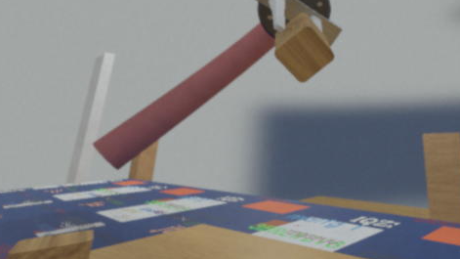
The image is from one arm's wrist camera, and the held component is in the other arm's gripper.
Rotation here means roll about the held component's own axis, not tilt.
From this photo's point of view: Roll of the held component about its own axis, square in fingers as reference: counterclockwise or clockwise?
clockwise

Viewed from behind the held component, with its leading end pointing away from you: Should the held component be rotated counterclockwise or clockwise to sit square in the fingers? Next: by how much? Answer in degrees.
clockwise, 17 degrees
